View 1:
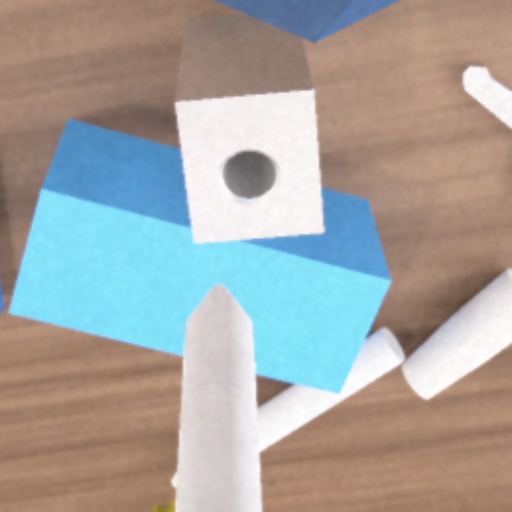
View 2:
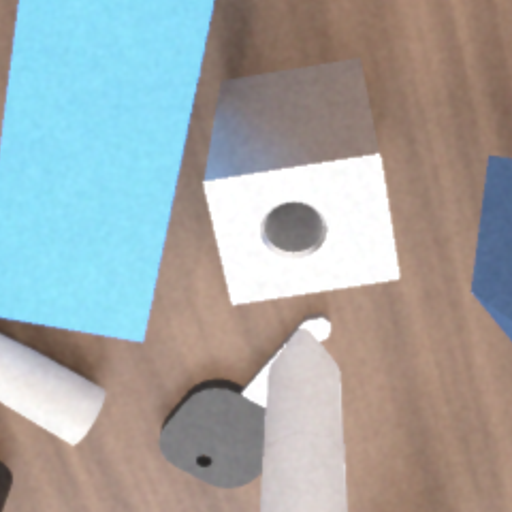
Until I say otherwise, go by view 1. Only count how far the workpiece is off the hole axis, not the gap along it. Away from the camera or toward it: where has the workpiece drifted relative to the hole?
Toward it

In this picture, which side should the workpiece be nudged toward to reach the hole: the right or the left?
It should be nudged toward the right.

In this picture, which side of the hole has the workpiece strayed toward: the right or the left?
It has strayed toward the left.

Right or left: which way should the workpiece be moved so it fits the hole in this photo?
right
